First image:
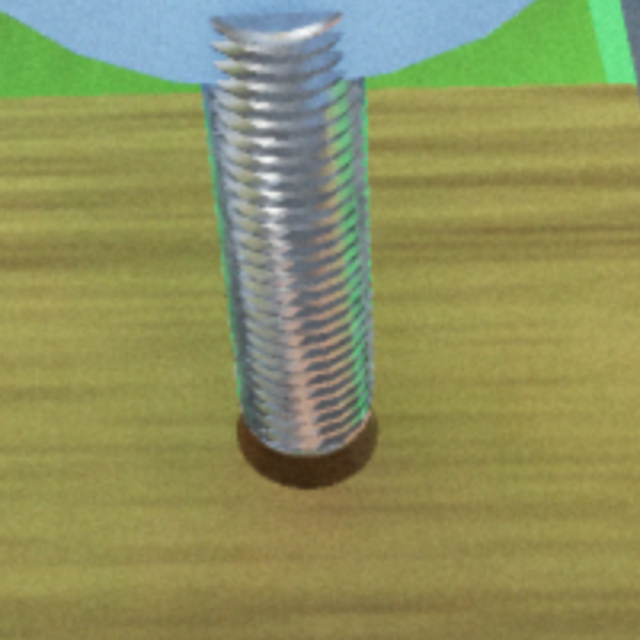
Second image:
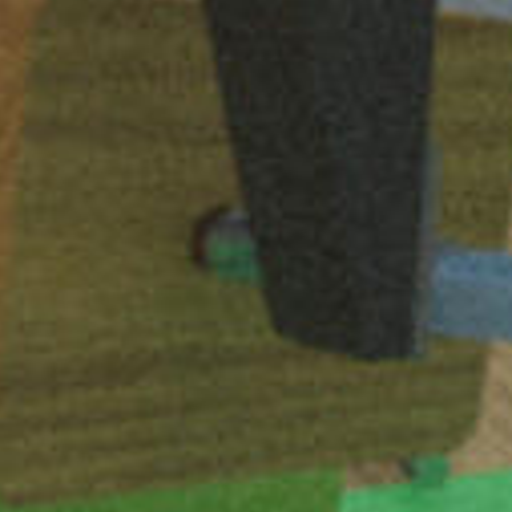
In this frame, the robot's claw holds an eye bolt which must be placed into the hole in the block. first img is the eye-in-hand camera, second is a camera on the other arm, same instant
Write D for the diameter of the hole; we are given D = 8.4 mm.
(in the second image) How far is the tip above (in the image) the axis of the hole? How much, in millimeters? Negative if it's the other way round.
0.0
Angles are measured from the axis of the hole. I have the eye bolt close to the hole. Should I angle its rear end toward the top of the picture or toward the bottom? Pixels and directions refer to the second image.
Bottom
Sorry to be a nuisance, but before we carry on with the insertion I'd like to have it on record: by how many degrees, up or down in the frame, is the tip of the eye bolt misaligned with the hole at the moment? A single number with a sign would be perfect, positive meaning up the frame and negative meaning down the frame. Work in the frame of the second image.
-8°
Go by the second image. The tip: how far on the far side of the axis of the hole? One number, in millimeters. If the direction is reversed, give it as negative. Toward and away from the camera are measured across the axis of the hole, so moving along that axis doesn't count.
0.0
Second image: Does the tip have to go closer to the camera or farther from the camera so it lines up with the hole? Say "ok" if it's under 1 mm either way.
ok
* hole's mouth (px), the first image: x=307, y=430
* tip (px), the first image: x=306, y=399
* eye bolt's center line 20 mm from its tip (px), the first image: x=290, y=180
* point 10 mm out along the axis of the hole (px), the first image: x=304, y=312
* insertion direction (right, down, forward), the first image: [0.04, 0.81, 0.58]
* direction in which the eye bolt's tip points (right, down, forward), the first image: [0.07, 0.72, 0.69]
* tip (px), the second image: x=231, y=245
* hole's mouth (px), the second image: x=217, y=240
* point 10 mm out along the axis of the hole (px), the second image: x=269, y=260
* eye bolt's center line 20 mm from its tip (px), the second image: x=347, y=264
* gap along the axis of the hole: 2.7 mm
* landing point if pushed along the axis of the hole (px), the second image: x=217, y=240
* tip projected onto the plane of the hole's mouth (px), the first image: x=307, y=429
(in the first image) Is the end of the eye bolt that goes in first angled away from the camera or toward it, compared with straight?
away
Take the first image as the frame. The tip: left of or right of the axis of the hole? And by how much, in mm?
0.0 mm
